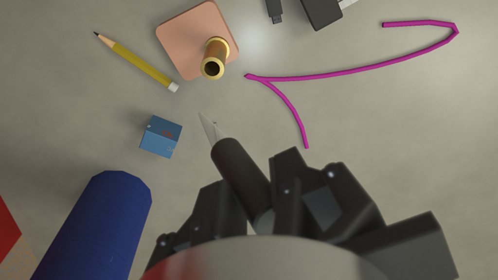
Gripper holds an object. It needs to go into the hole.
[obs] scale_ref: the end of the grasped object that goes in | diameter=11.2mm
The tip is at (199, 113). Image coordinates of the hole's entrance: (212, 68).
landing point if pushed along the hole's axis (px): (211, 67)
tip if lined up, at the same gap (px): (200, 114)
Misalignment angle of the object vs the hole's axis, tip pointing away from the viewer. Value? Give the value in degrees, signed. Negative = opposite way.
9
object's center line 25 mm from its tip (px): (213, 132)
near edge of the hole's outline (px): (214, 61)
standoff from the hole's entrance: 75 mm
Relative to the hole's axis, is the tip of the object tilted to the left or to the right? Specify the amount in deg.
22° left
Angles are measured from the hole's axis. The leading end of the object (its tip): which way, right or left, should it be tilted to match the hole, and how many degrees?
Right, 22°
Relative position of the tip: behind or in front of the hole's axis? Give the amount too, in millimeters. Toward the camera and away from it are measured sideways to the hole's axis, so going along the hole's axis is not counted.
1 mm in front
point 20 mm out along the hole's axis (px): (209, 78)
